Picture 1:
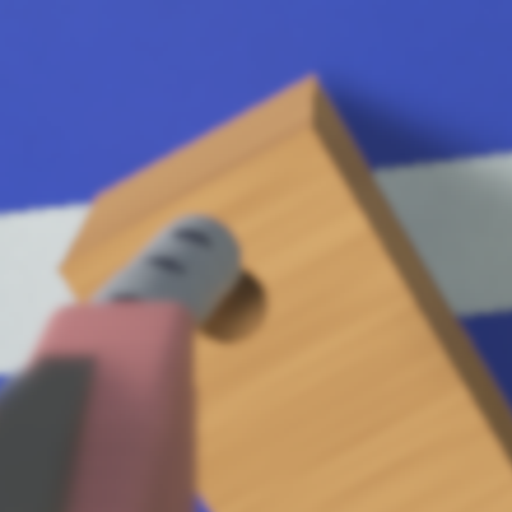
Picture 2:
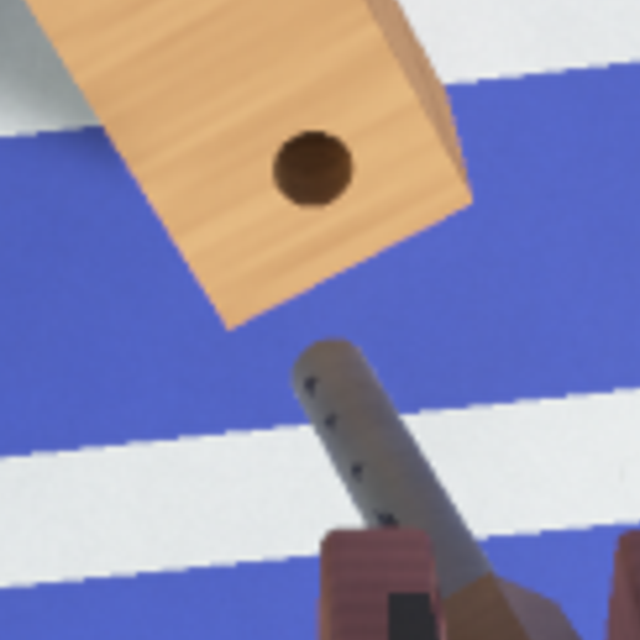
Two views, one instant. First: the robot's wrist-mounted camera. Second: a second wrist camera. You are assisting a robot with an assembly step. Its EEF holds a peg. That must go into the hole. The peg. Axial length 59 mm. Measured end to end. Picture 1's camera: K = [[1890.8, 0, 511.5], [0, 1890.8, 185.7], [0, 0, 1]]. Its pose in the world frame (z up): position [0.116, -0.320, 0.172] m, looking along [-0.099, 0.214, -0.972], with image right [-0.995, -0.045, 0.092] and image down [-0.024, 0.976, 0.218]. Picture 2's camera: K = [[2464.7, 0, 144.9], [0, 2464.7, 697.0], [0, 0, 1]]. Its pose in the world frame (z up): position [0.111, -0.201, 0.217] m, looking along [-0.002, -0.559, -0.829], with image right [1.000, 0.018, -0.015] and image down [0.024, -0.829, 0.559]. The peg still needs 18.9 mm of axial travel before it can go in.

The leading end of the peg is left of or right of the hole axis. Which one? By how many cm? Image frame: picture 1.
0.05 cm left
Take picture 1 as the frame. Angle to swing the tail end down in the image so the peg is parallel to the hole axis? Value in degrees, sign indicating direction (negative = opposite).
-1
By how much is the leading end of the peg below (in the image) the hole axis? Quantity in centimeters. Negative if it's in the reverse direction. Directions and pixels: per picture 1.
-0.89
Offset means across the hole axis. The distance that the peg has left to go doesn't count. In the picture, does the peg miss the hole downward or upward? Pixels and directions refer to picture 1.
It misses upward in the picture.
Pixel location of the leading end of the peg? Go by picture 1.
(200, 255)
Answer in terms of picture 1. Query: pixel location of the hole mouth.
(226, 303)
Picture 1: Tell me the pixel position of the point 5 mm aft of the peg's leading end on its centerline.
(181, 276)
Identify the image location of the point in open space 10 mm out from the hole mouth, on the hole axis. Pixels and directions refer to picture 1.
(219, 341)
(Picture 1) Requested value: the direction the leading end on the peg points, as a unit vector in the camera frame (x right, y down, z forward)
[0.10, -0.24, 0.97]
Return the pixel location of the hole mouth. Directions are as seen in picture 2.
(313, 169)
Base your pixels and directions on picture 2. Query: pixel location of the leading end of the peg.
(328, 372)
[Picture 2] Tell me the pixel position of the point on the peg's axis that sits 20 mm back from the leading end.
(395, 490)
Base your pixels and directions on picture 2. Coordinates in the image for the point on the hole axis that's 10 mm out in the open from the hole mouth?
(318, 218)
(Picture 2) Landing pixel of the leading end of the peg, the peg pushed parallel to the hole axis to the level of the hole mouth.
(317, 270)
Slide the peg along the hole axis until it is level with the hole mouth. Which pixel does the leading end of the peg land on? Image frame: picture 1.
(216, 194)
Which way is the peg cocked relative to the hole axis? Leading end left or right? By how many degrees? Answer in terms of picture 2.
11° left
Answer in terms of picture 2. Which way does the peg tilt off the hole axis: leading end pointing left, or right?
Left
